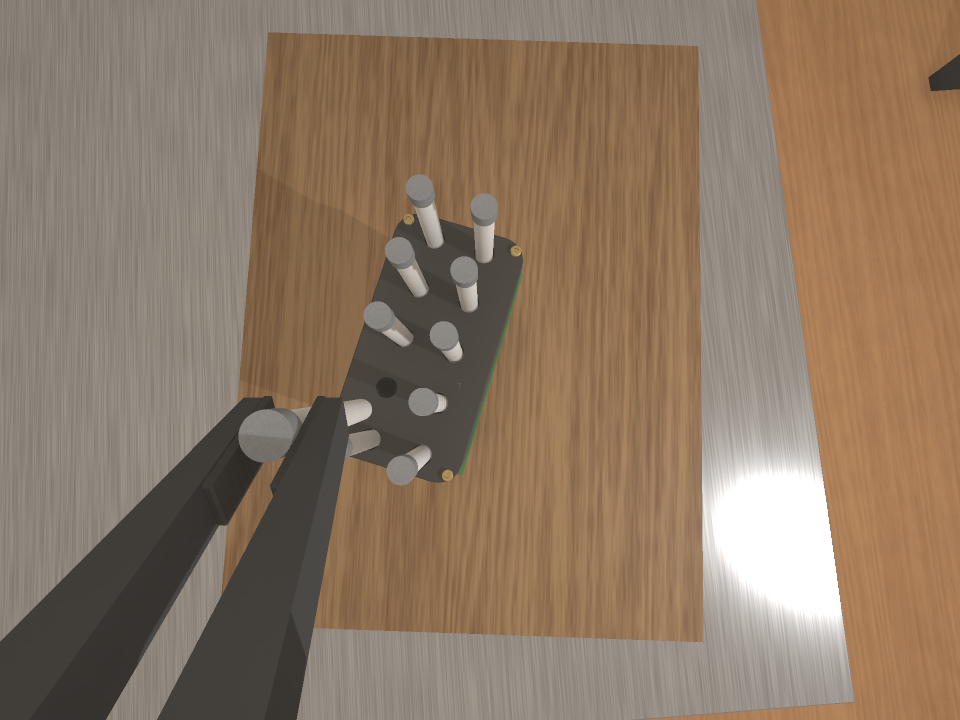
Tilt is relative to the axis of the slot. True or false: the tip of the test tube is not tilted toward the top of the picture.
False
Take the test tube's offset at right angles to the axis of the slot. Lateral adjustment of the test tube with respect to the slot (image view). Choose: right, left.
Right
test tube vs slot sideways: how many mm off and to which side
3 mm, left
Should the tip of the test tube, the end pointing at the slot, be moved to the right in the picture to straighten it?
Yes
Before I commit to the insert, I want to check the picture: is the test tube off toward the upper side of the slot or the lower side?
It's off toward the lower side in the picture.
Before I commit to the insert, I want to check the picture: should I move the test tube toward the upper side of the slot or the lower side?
Move it toward the upper side in the picture.
